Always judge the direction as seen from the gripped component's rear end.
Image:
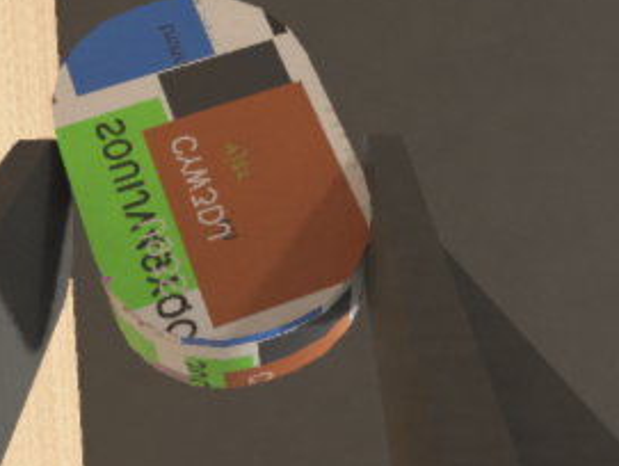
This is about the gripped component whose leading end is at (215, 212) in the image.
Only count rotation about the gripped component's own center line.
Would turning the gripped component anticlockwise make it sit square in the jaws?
no
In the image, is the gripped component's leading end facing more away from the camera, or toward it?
away
